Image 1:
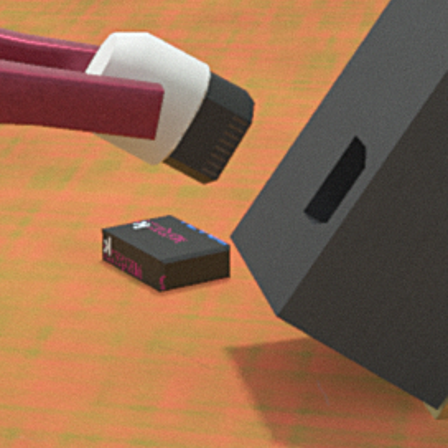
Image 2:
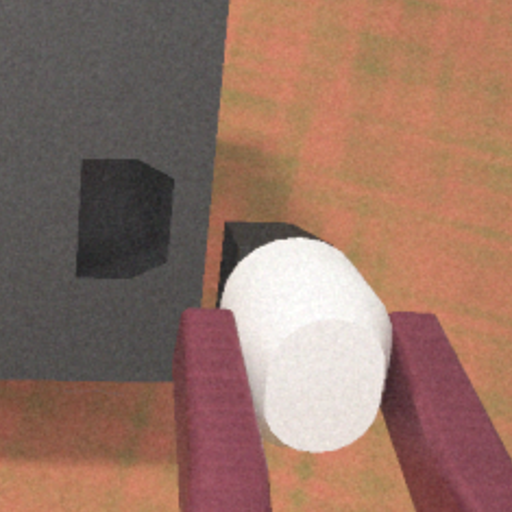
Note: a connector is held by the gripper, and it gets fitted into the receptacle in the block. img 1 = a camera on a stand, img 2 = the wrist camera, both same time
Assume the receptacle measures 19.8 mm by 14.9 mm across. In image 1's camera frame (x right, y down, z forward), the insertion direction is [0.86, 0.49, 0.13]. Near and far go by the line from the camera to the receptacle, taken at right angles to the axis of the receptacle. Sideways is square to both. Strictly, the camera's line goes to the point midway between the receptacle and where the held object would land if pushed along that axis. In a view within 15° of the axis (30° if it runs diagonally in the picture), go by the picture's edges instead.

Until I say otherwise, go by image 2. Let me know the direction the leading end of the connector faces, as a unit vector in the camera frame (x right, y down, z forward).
[0.05, -0.39, 0.92]
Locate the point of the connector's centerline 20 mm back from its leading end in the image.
(303, 348)
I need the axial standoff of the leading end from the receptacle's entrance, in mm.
30.2
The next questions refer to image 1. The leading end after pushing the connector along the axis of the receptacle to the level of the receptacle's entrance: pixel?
(353, 215)
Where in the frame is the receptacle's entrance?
(337, 184)
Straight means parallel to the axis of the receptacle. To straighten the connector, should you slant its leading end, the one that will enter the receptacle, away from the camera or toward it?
away
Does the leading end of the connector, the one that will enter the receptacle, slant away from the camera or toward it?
toward
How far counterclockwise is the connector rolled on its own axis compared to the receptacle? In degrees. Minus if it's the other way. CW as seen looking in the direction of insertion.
0
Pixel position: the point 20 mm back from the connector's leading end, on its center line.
(142, 95)
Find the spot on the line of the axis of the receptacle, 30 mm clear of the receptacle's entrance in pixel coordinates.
(218, 113)
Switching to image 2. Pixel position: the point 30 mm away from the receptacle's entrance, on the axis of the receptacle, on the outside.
(151, 277)
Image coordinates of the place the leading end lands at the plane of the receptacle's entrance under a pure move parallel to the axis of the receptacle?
(227, 231)
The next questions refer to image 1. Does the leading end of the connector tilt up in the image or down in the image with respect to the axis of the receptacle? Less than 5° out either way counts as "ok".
ok
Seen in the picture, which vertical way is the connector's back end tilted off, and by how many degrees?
Down, 2°
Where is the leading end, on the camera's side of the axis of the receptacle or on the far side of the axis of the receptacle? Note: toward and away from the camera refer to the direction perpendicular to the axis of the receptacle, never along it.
Camera's side
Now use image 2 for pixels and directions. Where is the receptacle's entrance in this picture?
(124, 220)
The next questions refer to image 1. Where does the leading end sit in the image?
(229, 142)
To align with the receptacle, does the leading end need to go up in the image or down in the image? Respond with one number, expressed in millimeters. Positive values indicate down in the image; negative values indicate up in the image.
-3.9
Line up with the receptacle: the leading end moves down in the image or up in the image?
Up
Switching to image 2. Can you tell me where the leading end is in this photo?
(271, 290)
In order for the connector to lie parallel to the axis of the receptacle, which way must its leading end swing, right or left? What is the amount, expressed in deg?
3° left
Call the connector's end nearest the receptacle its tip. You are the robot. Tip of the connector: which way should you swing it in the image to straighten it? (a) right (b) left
b
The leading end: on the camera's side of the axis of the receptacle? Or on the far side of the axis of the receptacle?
Far side
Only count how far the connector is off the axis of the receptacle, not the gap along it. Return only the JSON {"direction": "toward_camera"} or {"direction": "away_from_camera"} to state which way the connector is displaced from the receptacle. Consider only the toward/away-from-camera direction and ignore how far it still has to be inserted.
{"direction": "away_from_camera"}
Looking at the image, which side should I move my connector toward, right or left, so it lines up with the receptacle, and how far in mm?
Left, 13.0 mm
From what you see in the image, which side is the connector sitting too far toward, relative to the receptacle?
The right
